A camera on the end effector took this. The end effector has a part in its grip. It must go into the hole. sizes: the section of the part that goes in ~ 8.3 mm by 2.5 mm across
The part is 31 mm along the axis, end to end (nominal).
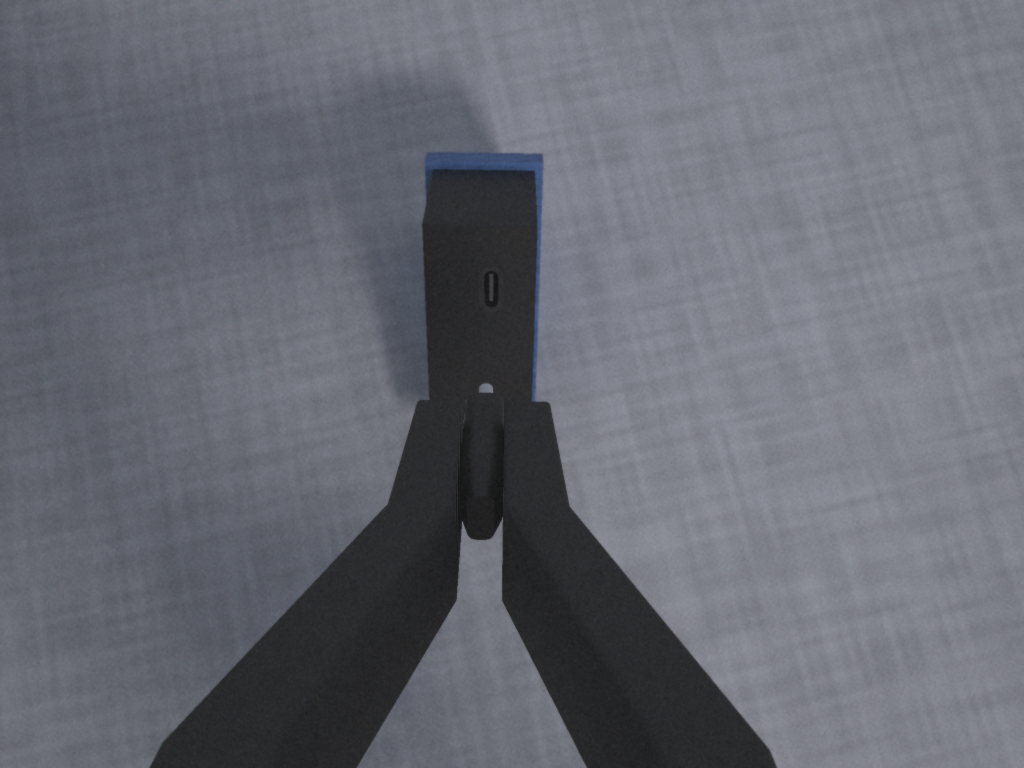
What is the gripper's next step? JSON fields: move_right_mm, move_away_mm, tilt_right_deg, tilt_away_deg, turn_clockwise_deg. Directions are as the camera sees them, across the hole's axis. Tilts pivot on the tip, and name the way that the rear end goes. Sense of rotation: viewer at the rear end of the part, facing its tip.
{"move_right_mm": 0.0, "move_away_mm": -0.1, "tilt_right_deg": 0, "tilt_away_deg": 0, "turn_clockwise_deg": 0}
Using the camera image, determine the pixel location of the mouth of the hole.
(491, 289)
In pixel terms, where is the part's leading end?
(486, 401)
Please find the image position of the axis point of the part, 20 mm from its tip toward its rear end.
(482, 471)
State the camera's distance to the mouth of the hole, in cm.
20.6 cm
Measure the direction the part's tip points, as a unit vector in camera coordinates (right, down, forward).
[0.00, -0.55, 0.83]
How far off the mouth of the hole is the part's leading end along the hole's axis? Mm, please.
42.9 mm
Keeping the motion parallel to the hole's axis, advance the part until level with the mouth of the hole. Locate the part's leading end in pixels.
(491, 289)
